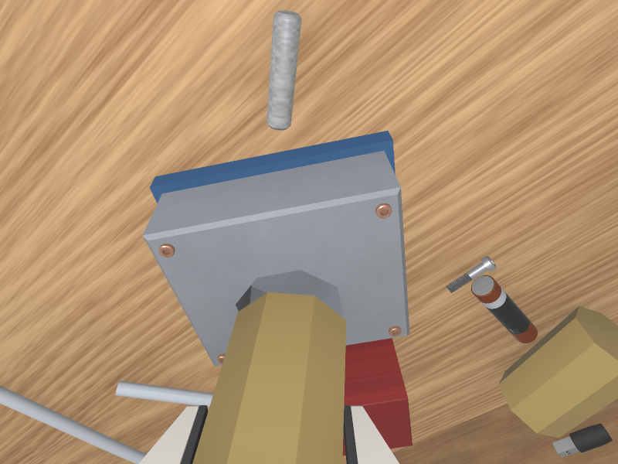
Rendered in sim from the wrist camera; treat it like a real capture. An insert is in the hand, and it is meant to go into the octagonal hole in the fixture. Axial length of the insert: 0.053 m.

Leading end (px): [292, 330]
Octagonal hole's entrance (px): [290, 310]
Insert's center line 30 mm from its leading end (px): [277, 423]
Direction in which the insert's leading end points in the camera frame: [0.10, -0.61, 0.78]
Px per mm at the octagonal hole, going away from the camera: 2.1
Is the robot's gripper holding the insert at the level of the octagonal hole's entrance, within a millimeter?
No
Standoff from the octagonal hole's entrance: 8 mm
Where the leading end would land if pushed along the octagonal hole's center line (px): [291, 311]
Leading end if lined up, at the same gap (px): [291, 329]
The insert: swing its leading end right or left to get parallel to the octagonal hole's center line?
Left
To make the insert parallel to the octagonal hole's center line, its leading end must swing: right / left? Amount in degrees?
Left, 8.2°
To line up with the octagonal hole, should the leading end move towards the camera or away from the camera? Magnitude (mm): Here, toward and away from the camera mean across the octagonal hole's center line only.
0 mm
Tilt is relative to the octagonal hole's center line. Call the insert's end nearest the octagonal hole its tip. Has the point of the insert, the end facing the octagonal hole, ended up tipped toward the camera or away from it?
Toward the camera
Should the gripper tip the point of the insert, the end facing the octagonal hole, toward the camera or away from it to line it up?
Away from it
